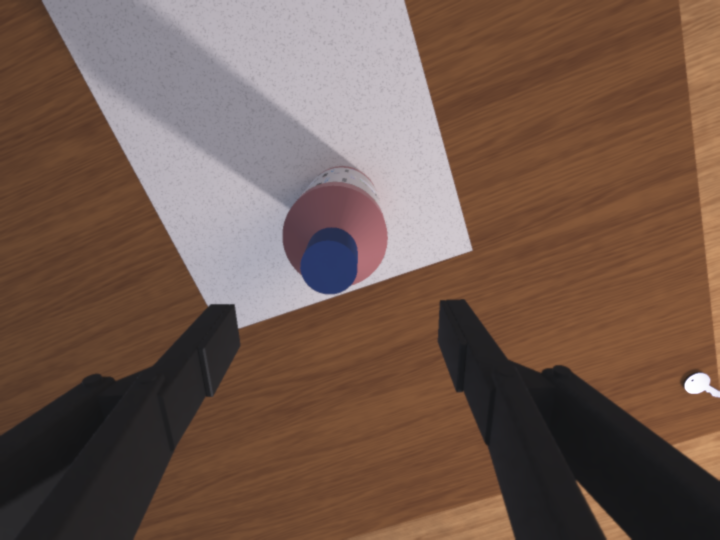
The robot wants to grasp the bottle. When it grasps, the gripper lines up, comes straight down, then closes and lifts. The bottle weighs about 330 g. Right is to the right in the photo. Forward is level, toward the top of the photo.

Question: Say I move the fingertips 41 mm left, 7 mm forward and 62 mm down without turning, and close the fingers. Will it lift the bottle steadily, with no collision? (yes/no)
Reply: no

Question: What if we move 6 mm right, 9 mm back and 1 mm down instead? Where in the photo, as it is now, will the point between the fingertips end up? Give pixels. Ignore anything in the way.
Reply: (352, 340)

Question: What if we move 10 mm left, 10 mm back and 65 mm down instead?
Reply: (327, 285)

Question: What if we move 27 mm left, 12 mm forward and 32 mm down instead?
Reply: (284, 270)

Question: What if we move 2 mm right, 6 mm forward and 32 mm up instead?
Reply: (340, 352)

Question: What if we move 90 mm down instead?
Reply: (345, 255)

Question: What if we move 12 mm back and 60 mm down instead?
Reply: (343, 292)

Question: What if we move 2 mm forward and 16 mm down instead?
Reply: (339, 302)

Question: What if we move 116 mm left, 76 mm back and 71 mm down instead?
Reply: (166, 376)
